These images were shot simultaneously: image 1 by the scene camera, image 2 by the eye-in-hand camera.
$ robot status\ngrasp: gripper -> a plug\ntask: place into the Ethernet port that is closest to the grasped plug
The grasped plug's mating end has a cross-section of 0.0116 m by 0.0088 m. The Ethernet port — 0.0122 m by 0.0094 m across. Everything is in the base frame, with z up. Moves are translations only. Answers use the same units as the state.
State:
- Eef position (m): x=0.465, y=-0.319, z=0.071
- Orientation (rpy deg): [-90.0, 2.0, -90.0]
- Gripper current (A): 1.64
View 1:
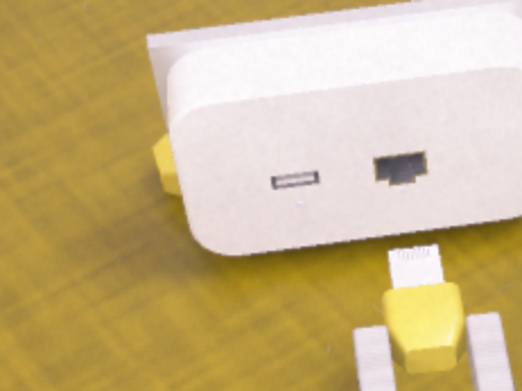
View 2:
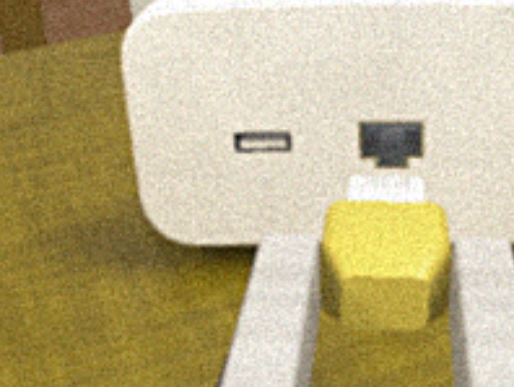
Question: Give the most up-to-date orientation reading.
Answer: [-90.0, 2.0, -90.0]

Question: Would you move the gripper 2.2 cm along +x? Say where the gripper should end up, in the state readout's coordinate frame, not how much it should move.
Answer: x=0.487, y=-0.319, z=0.071
